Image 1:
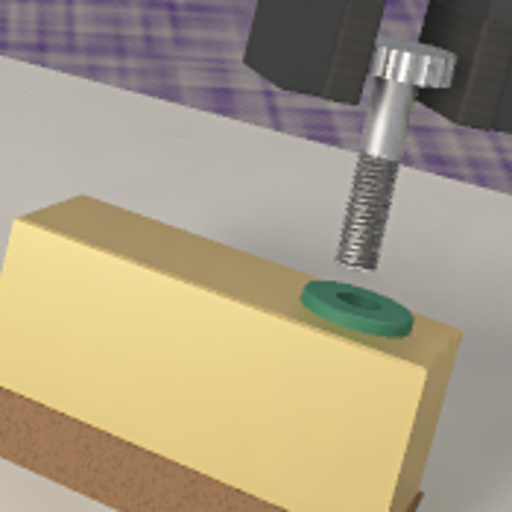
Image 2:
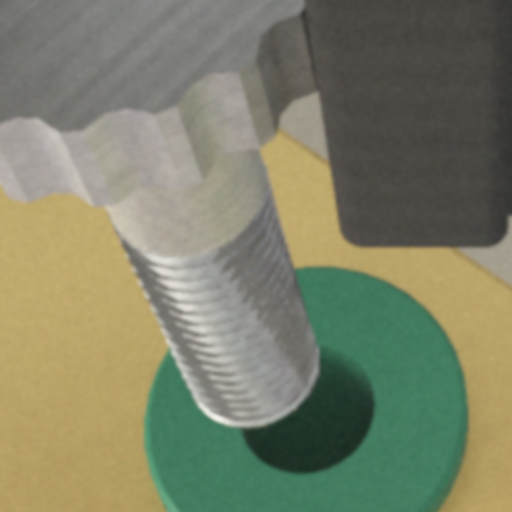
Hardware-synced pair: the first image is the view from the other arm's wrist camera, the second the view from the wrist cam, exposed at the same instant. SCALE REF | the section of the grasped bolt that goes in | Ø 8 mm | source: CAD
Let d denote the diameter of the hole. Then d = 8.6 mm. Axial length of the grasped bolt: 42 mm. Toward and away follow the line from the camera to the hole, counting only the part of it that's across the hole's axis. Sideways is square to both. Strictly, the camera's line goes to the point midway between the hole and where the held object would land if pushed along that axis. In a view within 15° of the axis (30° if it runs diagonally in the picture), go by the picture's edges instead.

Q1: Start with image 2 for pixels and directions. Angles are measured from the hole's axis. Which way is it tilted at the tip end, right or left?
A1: right
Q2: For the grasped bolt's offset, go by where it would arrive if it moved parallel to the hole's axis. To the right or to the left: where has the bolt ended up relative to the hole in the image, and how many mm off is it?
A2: To the left, 2.5 mm
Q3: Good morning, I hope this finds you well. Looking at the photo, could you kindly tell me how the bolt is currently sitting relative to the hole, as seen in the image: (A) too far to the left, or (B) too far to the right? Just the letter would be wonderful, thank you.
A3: A
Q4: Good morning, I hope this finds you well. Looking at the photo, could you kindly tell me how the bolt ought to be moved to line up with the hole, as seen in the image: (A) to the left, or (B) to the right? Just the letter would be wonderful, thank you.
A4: B
